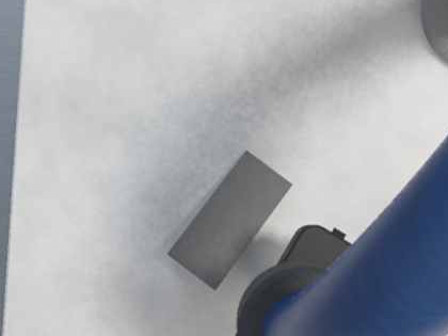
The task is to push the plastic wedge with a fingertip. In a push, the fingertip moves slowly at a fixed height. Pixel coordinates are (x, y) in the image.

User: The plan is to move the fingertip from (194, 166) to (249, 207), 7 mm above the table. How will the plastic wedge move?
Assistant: It slides, and turns clockwise by about 35° (seen from above).
